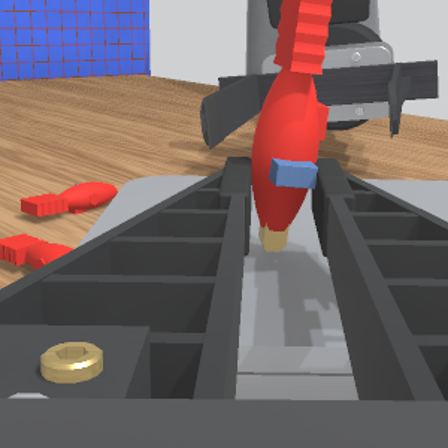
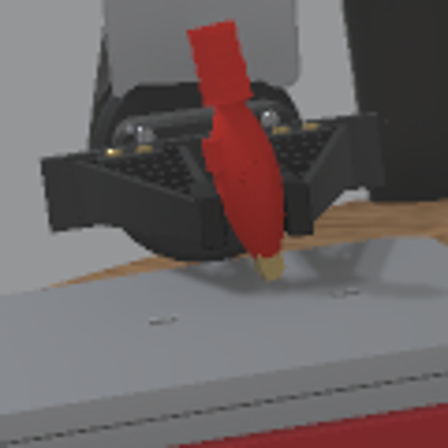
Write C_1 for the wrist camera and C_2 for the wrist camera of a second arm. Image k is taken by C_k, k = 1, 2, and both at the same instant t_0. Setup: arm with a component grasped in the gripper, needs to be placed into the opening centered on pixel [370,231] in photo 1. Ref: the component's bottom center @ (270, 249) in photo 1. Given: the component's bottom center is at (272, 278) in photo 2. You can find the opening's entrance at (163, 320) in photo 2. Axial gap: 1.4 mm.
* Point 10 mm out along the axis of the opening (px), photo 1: (373, 188)
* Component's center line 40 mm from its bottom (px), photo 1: (299, 50)
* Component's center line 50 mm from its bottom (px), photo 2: (212, 35)
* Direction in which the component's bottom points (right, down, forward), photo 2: [0.23, 0.92, 0.31]
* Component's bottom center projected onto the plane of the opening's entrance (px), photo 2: (273, 285)
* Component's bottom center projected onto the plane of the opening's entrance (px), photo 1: (270, 256)
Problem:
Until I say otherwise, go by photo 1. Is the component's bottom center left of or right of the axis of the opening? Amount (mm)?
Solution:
Left, 21.2 mm
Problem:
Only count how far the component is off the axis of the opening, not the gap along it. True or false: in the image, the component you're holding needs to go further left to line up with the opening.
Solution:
False
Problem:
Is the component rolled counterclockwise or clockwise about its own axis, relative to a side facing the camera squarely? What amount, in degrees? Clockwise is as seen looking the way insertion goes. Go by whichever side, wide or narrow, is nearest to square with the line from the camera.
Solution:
Unclear from this view: probably between 6° counterclockwise and 36° counterclockwise. I'd look again from closer, or from another side.
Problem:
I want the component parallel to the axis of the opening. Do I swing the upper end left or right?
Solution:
Left
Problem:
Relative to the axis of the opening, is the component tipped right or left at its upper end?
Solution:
Right
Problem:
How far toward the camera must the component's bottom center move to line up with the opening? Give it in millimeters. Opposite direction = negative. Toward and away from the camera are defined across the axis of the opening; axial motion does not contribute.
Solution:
-21.5
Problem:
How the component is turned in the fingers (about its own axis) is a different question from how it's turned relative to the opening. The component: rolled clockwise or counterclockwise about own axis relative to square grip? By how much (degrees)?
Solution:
Hard to tell from this view: somewhere between 11° clockwise and 19° counterclockwise. A closer look or another angle would help.
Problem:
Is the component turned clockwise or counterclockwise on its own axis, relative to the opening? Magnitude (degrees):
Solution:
Can't tell exactly from this view: probably between 7° counterclockwise and 37° counterclockwise. A closer look or another angle would help.
